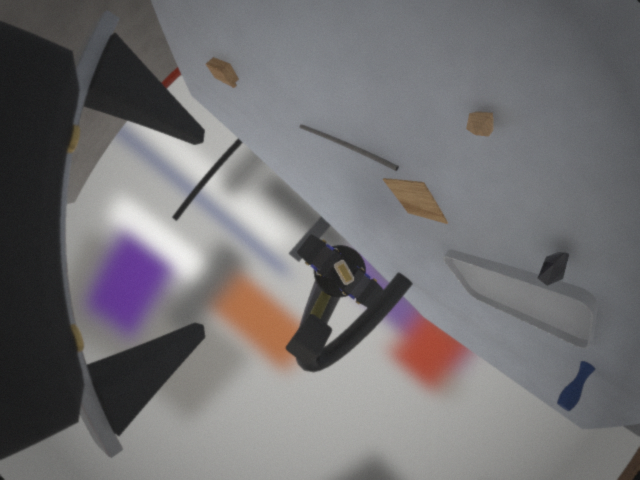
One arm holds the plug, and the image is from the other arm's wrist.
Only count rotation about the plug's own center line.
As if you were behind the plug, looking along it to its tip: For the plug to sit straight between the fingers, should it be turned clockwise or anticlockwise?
Clockwise
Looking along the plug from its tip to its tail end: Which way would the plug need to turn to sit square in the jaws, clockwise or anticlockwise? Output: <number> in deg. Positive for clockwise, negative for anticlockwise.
-23
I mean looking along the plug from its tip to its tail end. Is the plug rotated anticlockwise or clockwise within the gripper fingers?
Clockwise
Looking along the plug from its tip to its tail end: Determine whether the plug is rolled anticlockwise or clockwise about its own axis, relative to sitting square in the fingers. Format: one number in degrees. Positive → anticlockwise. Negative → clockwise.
-23
